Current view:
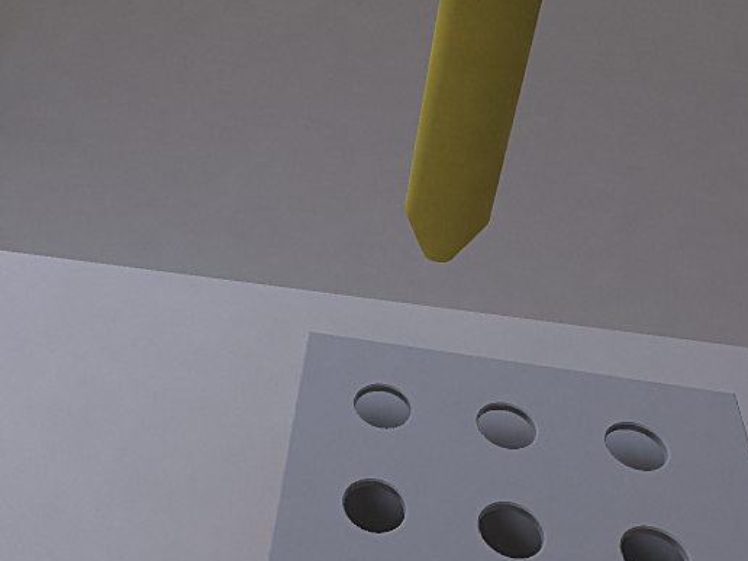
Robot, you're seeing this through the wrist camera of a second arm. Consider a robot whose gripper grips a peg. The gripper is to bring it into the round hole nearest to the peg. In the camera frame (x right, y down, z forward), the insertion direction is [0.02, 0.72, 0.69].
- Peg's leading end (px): [438, 253]
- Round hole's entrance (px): [374, 505]
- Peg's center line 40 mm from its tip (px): [482, 38]
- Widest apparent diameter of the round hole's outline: 63 px
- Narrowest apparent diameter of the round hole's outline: 50 px
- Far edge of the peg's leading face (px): [440, 246]
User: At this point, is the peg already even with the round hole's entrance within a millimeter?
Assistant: No
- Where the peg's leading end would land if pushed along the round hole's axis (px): [378, 508]
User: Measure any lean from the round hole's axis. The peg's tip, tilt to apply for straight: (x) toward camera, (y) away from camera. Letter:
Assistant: y
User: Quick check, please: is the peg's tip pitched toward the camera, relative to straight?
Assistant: Yes
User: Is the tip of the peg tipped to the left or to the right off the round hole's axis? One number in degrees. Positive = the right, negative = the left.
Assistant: 1.4
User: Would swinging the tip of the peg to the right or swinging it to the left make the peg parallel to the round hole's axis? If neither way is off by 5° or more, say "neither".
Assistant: neither
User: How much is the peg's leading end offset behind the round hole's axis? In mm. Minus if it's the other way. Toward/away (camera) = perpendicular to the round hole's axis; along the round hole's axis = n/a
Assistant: -0.6
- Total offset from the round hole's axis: 1.1 mm
